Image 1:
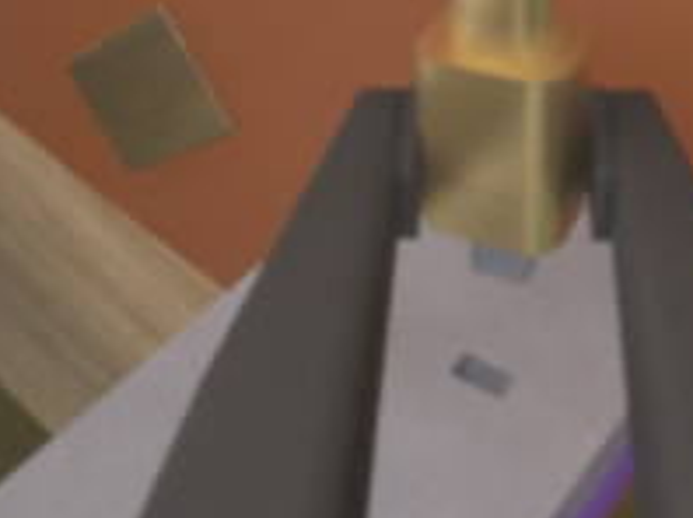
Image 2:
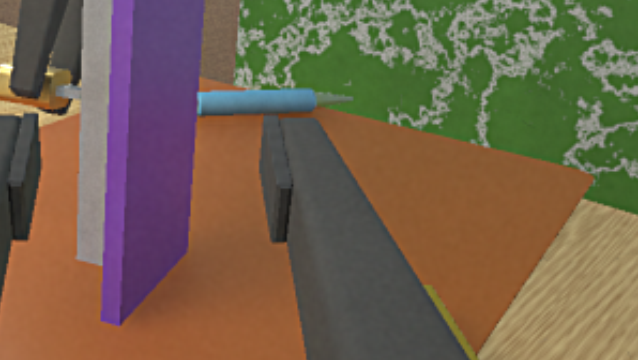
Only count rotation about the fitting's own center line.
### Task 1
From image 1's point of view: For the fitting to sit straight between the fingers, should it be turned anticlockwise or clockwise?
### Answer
Anticlockwise

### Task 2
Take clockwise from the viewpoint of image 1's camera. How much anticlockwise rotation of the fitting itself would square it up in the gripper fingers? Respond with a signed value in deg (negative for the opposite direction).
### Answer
22

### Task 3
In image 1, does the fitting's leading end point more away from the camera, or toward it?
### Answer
Away

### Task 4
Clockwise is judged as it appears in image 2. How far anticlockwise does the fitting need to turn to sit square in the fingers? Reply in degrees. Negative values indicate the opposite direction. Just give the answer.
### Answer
-22

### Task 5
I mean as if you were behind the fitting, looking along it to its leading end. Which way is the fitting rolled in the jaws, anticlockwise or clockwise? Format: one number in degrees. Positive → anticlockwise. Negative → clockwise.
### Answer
-22
